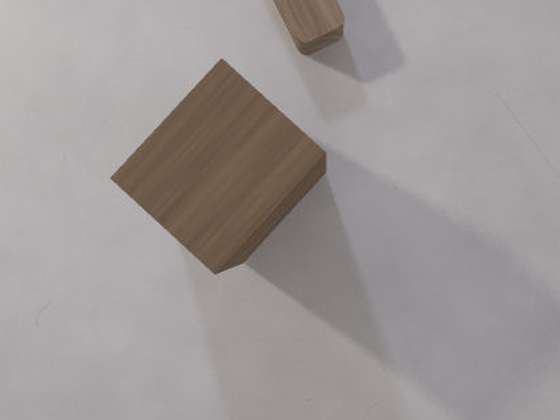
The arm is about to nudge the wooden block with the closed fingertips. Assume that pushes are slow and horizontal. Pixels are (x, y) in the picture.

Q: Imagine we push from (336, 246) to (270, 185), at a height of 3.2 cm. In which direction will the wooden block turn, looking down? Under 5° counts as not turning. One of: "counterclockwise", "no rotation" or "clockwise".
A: counterclockwise
